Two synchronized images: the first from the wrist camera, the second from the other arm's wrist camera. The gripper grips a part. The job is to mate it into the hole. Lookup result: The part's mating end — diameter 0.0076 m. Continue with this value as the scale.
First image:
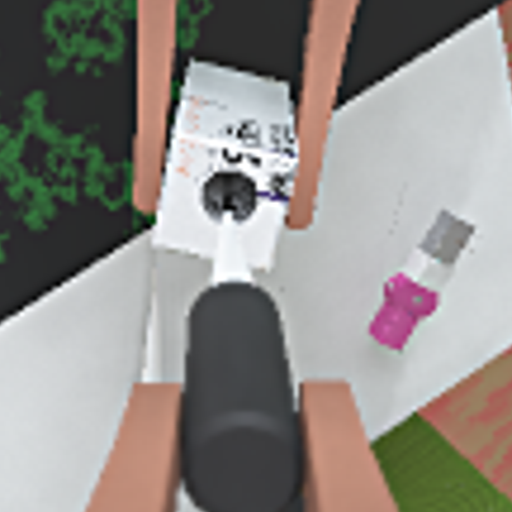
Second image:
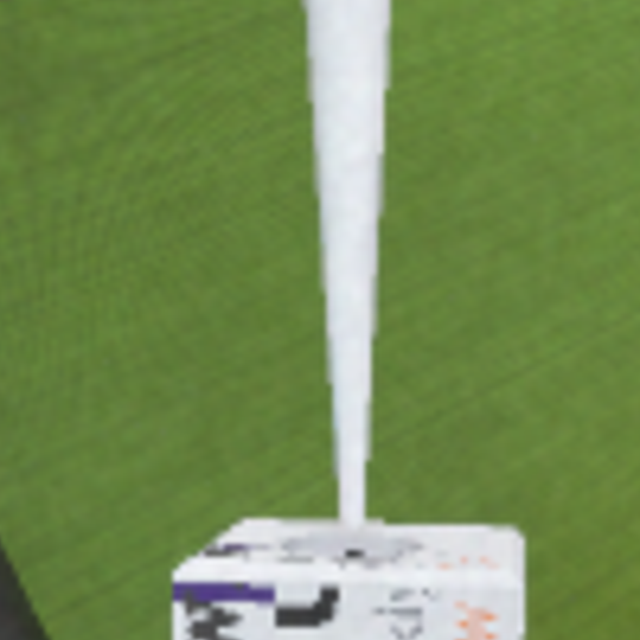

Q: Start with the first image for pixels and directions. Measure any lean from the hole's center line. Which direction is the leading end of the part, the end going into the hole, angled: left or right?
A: left
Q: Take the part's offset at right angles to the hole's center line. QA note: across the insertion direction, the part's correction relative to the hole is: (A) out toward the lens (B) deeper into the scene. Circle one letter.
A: A
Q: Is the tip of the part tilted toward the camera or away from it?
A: away
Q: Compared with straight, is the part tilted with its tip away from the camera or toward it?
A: It's tilted with its tip away from the camera.
